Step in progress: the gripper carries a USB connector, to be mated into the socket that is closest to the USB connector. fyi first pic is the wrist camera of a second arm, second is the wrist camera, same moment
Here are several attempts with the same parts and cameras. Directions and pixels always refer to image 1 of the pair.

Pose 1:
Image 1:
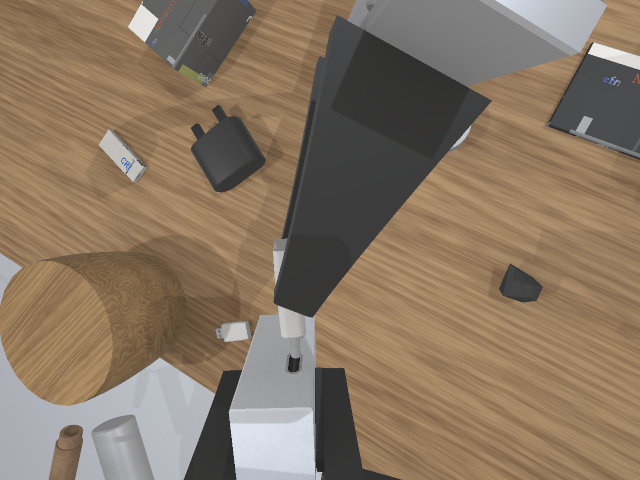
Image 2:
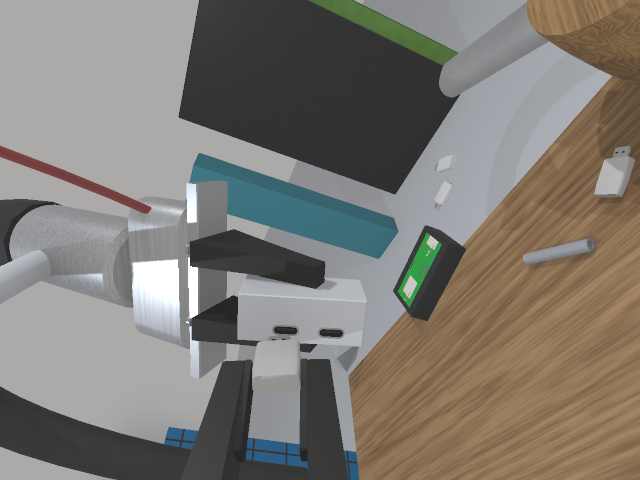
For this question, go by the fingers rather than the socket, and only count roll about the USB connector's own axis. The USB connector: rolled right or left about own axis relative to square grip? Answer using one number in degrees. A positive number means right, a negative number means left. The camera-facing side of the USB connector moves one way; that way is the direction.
0.1
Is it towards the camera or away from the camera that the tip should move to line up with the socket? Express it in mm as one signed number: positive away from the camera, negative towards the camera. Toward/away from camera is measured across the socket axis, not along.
2.0
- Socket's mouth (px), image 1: (294, 362)

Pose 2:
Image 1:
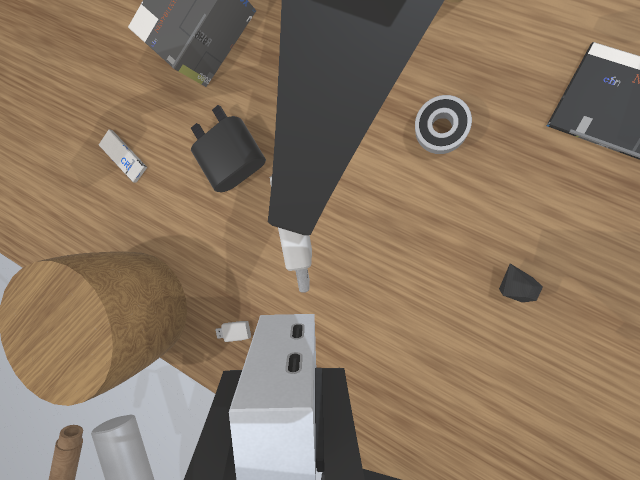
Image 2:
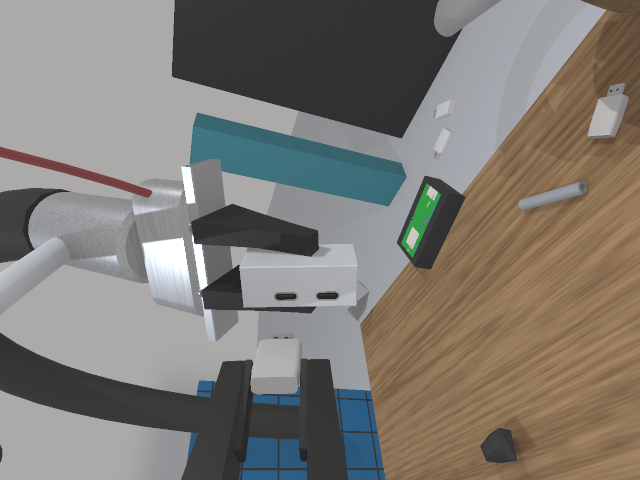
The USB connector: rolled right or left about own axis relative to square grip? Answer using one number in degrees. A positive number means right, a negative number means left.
0.0
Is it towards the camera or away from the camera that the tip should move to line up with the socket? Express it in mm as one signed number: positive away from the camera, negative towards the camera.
0.3
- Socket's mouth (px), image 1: (294, 362)

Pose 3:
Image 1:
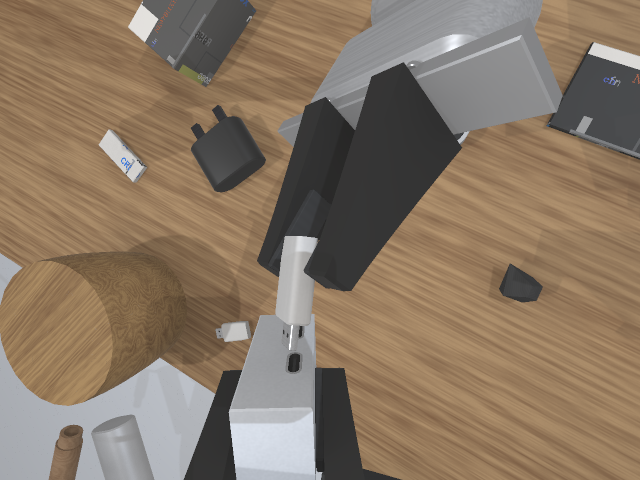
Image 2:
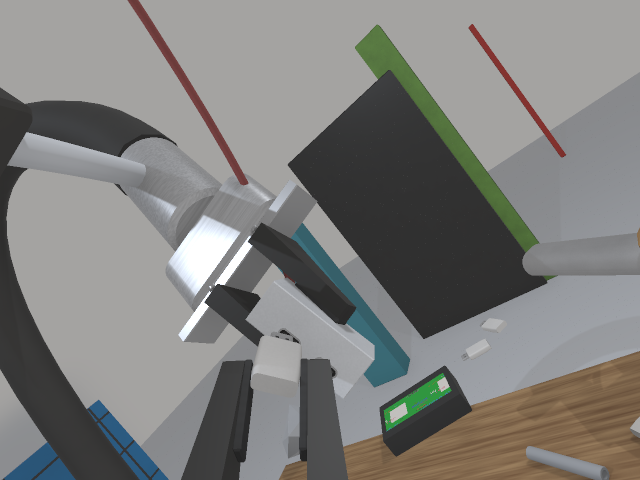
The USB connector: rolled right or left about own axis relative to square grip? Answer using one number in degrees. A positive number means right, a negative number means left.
-16.5
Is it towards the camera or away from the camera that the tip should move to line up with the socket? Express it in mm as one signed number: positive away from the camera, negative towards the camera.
2.2
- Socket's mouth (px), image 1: (294, 362)

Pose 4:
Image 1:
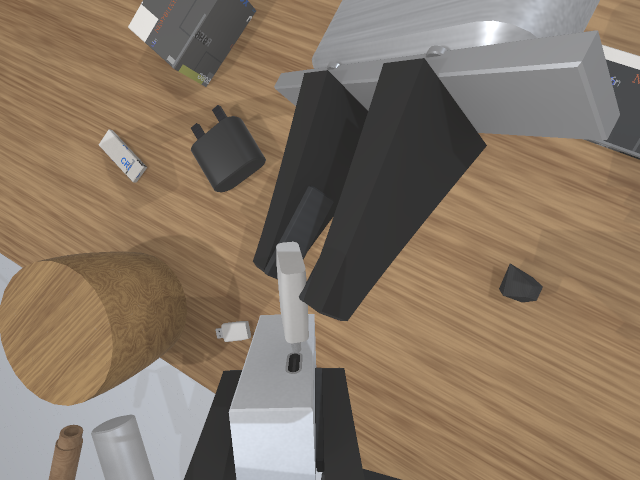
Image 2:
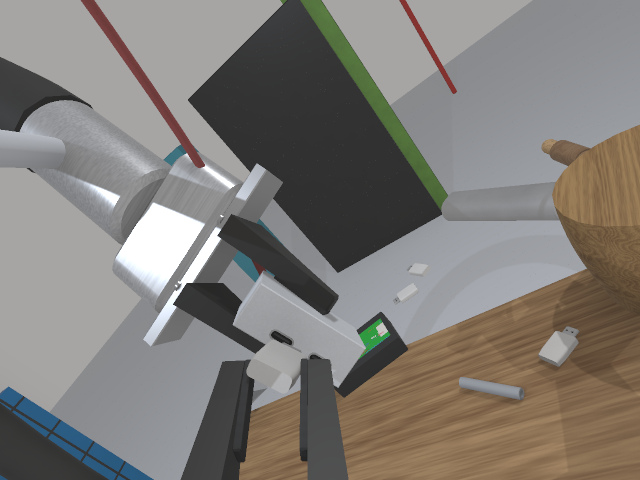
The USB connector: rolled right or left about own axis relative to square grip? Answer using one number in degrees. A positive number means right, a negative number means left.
-24.5
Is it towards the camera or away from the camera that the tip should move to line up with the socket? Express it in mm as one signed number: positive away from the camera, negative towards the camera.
-4.2
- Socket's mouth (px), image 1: (294, 362)

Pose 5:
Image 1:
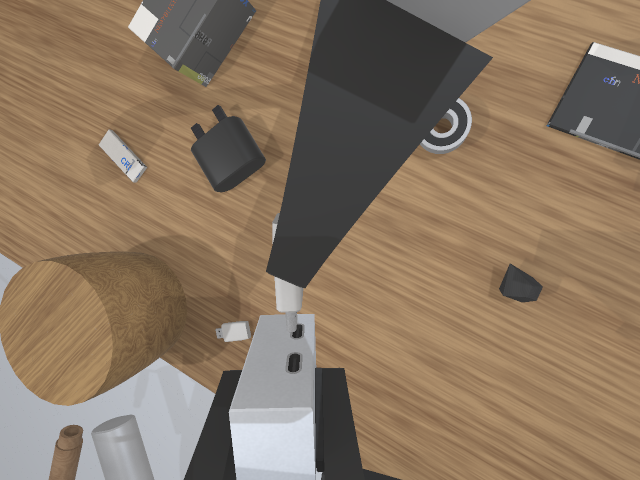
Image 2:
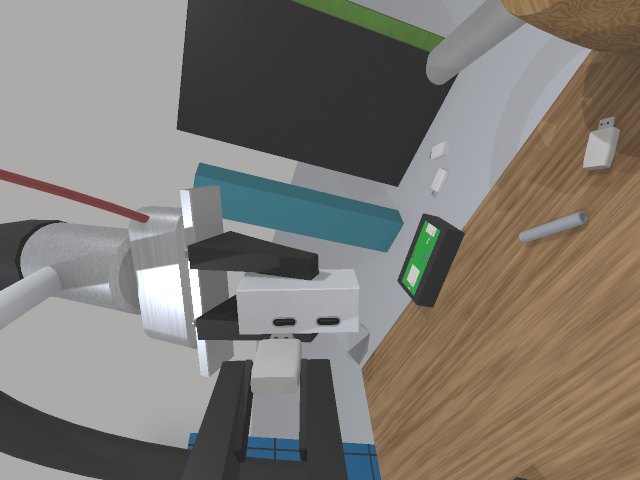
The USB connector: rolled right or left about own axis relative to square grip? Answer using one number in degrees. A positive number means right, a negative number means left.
0.0
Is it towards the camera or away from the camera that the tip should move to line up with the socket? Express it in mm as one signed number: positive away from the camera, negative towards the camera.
0.0
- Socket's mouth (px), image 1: (294, 362)

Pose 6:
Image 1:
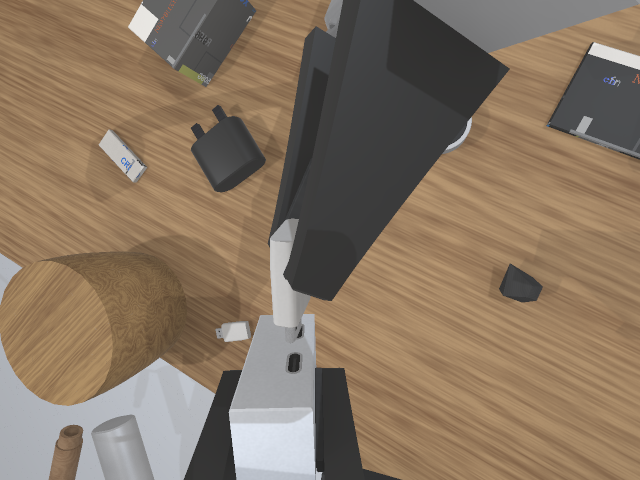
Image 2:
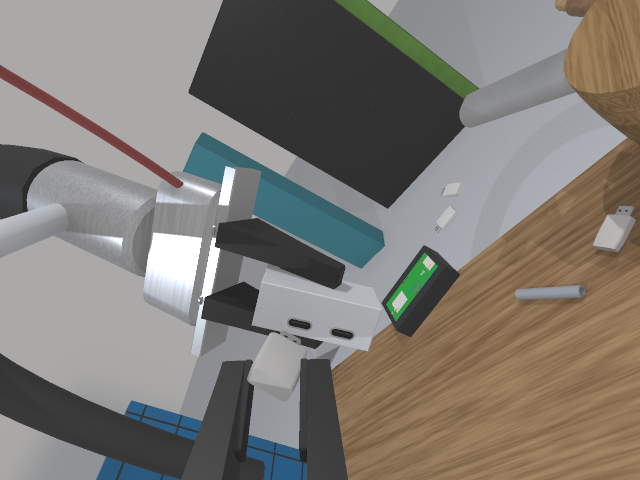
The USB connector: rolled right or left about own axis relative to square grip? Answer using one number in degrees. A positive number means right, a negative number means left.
-28.6
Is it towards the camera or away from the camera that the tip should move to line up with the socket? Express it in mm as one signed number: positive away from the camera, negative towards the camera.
2.8
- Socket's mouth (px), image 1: (294, 362)
